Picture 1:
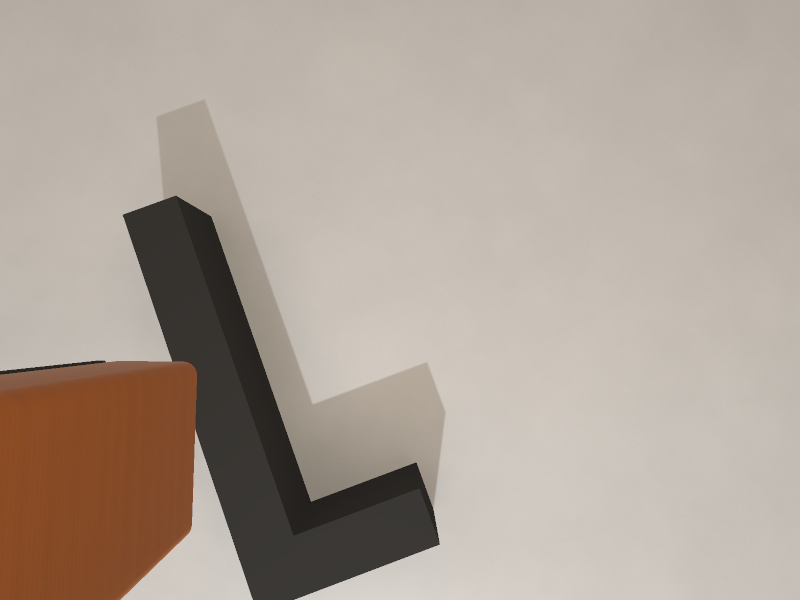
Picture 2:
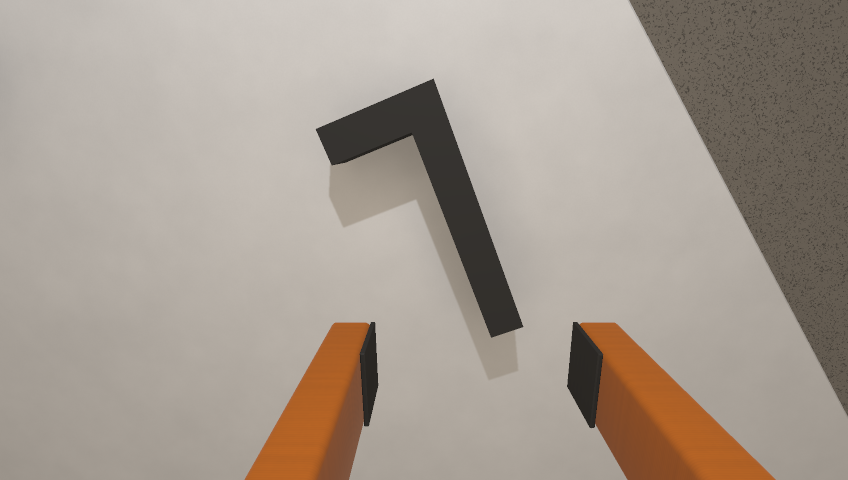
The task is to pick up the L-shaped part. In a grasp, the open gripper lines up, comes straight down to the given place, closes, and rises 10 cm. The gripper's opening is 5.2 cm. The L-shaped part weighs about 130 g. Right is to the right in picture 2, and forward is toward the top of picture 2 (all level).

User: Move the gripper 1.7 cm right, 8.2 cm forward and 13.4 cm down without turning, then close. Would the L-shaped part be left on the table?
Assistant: Yes

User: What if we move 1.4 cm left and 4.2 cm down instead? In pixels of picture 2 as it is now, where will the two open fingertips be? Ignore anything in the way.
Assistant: (358, 293) and (494, 293)

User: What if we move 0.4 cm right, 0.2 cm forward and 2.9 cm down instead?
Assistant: (399, 304) and (551, 303)

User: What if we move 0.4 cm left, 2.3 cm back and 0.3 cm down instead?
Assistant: (366, 416) and (544, 418)
